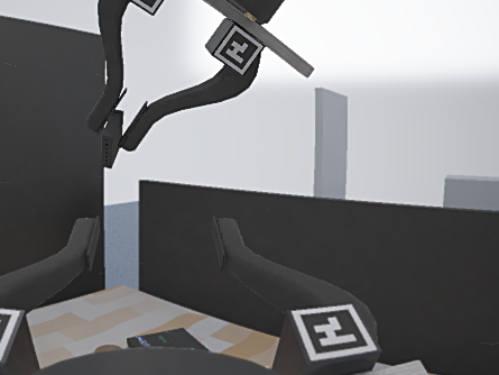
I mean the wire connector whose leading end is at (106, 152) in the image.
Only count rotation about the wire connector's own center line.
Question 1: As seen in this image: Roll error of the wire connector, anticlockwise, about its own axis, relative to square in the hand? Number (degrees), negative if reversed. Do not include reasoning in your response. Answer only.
+25.6
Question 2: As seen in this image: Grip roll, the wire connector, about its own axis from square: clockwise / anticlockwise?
anticlockwise
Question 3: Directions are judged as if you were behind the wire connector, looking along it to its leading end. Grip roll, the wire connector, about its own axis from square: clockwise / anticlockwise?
clockwise
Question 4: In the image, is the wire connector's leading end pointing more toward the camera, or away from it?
toward
